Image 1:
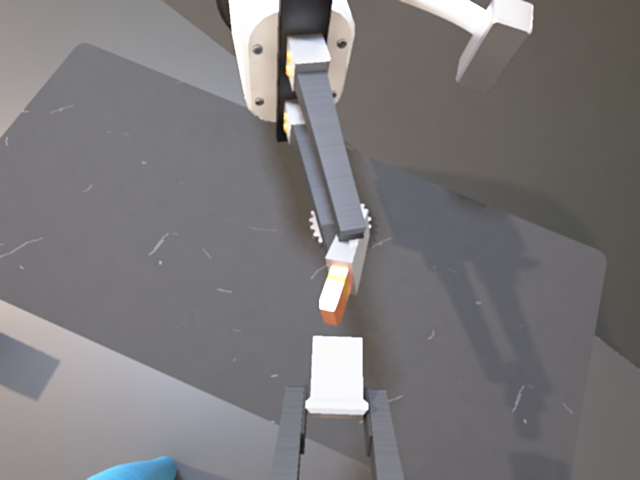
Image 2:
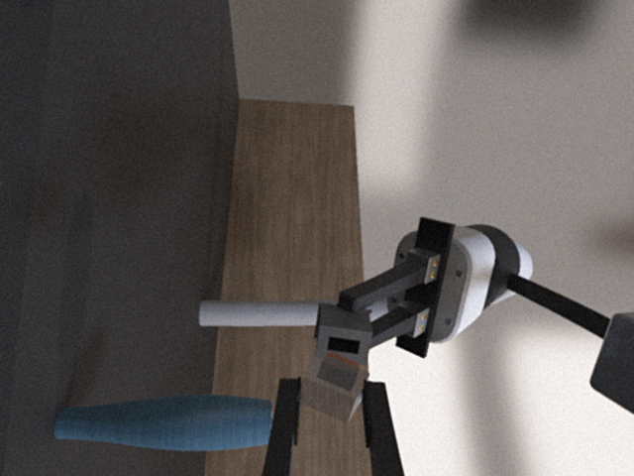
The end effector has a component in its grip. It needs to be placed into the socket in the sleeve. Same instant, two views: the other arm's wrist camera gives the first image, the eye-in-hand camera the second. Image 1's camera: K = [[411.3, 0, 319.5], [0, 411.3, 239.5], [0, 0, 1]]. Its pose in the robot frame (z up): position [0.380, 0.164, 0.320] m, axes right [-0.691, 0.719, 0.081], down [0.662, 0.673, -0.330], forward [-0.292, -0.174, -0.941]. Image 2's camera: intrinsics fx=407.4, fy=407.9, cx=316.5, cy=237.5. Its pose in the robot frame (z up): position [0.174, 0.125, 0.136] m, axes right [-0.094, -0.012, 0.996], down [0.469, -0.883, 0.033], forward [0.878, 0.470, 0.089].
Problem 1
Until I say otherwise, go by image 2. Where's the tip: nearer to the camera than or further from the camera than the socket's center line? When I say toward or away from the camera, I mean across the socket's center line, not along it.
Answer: further

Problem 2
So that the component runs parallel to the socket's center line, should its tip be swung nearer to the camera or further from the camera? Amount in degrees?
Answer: nearer, 17°

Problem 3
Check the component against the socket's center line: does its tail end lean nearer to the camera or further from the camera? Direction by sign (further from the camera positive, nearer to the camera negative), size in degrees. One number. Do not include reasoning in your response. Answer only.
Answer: -17

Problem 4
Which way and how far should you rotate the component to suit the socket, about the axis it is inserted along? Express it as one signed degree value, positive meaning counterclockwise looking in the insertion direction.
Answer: +11°

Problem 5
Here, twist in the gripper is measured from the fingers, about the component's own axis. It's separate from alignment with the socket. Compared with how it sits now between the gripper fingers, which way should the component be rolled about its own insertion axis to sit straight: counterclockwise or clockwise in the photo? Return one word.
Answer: counterclockwise

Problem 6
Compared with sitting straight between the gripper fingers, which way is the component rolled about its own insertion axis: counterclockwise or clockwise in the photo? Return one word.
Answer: clockwise

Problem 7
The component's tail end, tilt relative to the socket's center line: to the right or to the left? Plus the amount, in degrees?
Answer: left, 7°

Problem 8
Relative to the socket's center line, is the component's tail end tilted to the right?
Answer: no
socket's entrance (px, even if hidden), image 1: (336, 344)
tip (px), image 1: (328, 317)
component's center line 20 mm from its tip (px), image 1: (342, 274)
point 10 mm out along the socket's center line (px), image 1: (336, 318)
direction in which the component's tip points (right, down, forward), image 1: [-0.30, 0.76, -0.57]
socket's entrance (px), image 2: (343, 345)
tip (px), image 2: (342, 363)
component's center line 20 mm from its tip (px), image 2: (337, 375)
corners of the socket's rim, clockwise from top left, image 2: (329, 336), (360, 340), (358, 354), (326, 349)
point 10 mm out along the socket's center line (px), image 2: (344, 356)
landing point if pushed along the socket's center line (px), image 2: (342, 351)
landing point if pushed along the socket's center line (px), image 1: (328, 344)

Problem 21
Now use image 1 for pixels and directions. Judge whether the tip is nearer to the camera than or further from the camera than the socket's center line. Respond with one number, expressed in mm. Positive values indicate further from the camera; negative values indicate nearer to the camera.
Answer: 0

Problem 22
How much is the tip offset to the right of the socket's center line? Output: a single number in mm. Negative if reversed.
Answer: -3

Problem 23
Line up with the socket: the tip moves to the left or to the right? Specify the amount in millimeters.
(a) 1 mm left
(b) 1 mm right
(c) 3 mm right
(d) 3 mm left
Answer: c

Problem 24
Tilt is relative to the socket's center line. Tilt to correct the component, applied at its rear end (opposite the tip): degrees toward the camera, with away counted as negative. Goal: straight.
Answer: 11°

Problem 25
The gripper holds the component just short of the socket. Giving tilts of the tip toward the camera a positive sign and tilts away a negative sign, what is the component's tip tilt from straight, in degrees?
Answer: +11°
